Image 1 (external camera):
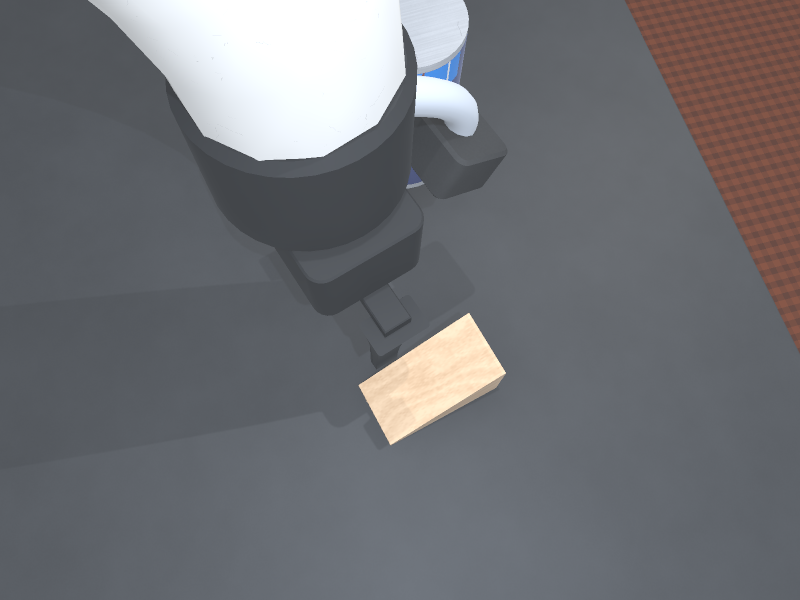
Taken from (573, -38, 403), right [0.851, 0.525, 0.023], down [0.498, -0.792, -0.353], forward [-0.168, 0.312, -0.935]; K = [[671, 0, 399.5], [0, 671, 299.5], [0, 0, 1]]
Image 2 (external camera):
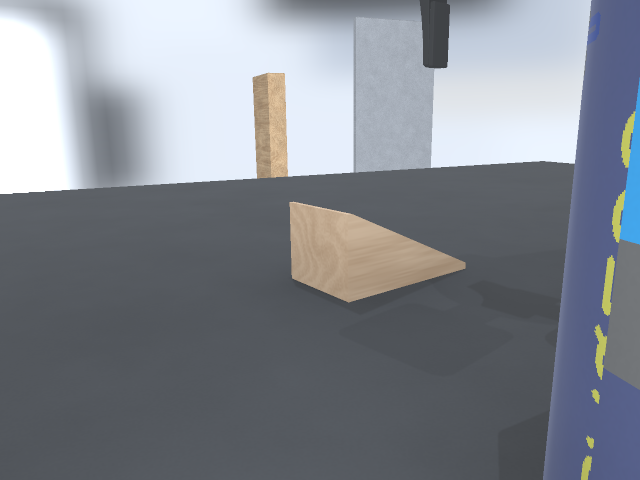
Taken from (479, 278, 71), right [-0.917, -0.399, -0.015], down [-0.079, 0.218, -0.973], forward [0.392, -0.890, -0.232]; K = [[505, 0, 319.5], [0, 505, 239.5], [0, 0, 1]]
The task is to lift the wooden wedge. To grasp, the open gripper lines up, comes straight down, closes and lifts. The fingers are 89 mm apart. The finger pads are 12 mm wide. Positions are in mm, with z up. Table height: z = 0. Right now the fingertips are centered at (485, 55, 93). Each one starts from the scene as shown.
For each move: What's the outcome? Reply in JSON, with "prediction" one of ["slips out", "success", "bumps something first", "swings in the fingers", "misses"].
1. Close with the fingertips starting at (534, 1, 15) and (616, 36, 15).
{"prediction": "misses"}
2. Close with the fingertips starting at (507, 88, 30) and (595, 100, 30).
{"prediction": "slips out"}
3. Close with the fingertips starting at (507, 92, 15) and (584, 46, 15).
{"prediction": "success"}
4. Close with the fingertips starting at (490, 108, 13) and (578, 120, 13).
{"prediction": "misses"}
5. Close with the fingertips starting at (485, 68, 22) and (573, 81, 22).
{"prediction": "bumps something first"}
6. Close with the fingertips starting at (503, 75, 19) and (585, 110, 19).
{"prediction": "slips out"}
